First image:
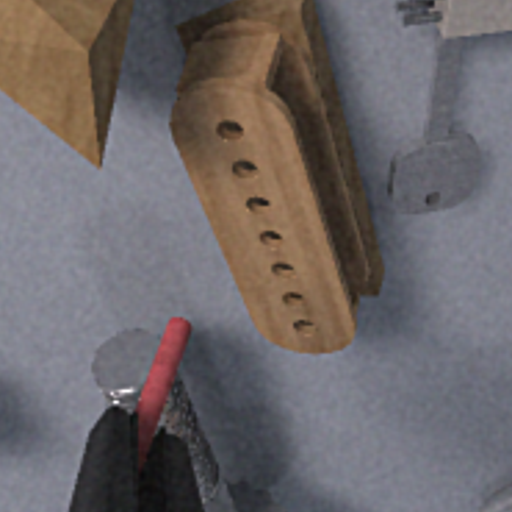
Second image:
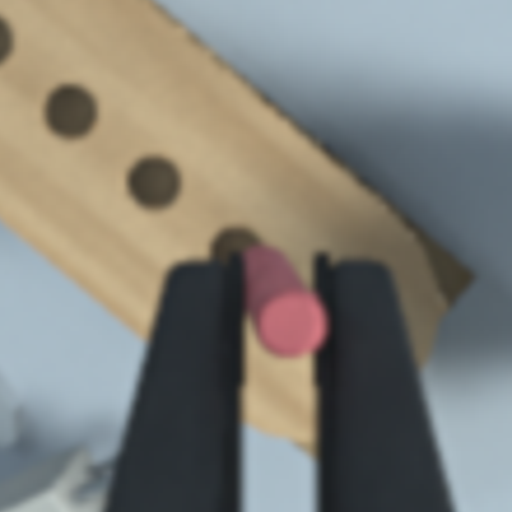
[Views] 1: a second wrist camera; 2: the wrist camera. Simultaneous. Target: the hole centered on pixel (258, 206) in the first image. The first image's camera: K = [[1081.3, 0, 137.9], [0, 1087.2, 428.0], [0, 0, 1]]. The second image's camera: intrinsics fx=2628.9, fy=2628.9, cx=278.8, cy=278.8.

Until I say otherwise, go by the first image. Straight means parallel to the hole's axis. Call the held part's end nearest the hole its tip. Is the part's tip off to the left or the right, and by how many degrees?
The right, 2°

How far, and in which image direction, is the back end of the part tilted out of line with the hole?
2° to the left

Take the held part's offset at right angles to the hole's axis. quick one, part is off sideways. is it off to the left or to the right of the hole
to the left

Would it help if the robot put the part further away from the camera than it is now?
Yes

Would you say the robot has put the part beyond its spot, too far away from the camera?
No

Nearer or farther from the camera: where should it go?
farther
